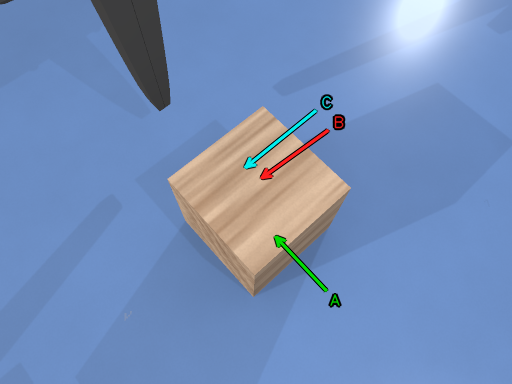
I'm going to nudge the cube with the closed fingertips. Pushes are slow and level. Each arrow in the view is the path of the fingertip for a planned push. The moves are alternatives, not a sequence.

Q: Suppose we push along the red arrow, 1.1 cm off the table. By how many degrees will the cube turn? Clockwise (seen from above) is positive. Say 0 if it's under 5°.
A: -12

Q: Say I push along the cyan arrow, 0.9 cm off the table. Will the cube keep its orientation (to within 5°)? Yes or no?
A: No
